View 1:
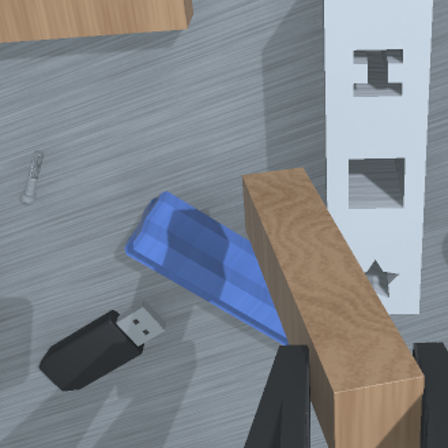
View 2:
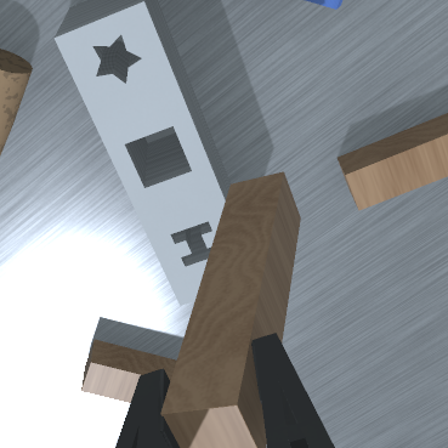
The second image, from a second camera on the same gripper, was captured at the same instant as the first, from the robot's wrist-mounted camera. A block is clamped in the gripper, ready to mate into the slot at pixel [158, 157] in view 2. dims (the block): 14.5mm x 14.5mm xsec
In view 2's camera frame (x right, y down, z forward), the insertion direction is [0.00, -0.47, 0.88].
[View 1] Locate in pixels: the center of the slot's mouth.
(376, 183)

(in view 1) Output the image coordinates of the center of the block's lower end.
(273, 198)

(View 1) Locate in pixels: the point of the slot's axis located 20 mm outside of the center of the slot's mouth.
(381, 220)

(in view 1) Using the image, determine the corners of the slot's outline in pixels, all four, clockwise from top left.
(348, 159), (405, 157), (403, 208), (348, 209)

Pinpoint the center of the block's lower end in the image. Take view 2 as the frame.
(265, 201)

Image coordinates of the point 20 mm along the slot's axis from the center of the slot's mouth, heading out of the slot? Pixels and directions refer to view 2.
(157, 187)

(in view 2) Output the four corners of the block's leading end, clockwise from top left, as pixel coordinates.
(230, 183), (284, 171), (300, 217), (248, 228)

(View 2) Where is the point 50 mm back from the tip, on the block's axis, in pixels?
(237, 326)

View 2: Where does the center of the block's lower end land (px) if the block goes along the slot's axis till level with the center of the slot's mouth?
(255, 158)

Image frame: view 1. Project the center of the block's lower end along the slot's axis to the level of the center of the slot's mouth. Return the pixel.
(277, 149)

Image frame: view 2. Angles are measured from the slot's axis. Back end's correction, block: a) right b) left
a

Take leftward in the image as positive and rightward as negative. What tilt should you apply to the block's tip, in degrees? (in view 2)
13°

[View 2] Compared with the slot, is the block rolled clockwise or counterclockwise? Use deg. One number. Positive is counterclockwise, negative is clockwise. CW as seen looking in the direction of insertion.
0

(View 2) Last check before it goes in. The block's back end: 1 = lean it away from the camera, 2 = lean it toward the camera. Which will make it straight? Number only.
2

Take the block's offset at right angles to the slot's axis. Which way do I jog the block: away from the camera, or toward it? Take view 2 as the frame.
toward

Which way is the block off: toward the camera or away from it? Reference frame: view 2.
Away from the camera, 3.7 mm.
